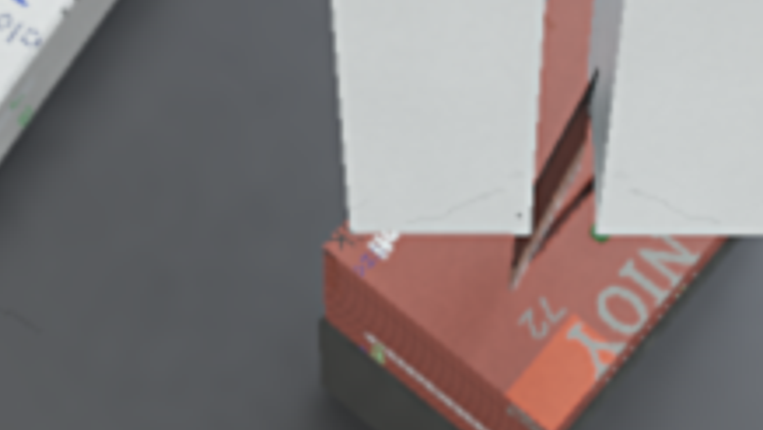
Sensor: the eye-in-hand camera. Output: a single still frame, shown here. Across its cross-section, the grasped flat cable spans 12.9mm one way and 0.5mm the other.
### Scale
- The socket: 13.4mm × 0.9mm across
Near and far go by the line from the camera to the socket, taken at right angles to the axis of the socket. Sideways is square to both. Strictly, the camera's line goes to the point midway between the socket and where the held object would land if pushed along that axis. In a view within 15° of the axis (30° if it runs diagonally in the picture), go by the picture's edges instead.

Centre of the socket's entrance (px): (570, 208)
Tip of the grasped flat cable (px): (544, 228)
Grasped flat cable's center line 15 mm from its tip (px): (552, 185)
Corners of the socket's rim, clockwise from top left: (611, 153), (619, 160), (529, 263), (521, 257)
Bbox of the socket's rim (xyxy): [521, 153, 619, 263]
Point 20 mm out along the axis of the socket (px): (605, 121)
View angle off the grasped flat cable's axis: 13.3°
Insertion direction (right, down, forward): [-0.08, 0.21, 0.97]
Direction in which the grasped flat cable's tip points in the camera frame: [0.00, 0.10, 0.99]
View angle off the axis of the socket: 21.7°
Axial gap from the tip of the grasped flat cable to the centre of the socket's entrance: 4.7 mm
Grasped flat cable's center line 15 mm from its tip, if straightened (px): (567, 165)
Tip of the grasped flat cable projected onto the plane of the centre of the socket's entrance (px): (538, 245)

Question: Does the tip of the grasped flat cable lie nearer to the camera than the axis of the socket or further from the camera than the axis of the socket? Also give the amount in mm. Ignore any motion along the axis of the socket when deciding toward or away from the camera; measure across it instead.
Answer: Nearer, 4.5 mm

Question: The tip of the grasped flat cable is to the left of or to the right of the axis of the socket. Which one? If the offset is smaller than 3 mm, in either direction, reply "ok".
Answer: ok

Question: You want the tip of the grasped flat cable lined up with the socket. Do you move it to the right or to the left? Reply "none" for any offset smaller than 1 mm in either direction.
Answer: Right

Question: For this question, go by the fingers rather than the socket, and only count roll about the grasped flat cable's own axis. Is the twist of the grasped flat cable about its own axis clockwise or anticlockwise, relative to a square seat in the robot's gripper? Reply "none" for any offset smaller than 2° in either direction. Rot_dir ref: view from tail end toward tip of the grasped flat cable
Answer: Clockwise

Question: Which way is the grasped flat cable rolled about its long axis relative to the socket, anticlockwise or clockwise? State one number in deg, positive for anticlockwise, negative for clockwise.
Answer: 11.3

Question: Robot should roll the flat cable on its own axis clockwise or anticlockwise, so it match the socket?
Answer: clockwise

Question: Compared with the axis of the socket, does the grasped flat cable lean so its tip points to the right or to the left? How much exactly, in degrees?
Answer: Right, 2.2°

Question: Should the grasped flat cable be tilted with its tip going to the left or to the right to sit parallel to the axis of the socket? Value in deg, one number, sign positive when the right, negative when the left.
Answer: -2.2

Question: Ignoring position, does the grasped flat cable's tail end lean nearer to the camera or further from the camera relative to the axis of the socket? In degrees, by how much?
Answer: Nearer, 7.6°

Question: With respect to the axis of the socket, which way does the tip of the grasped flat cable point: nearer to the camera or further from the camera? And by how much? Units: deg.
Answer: Further, 7.6°
